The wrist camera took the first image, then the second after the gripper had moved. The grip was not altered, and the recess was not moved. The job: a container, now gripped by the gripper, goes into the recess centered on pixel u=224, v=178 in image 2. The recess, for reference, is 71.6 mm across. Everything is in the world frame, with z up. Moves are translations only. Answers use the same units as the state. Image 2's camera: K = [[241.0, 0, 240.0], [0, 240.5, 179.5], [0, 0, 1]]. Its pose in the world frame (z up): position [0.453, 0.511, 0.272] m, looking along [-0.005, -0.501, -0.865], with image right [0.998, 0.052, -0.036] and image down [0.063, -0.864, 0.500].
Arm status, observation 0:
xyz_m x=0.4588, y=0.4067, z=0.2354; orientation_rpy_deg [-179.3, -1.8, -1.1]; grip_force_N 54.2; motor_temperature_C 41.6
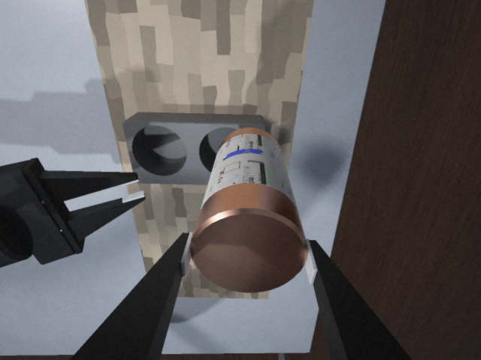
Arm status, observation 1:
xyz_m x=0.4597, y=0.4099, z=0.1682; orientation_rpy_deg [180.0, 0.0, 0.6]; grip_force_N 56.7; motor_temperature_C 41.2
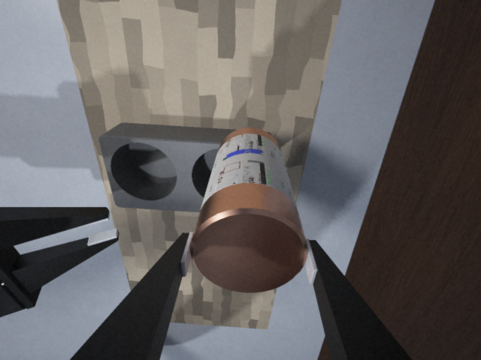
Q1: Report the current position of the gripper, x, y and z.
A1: x=0.4597, y=0.4099, z=0.1682
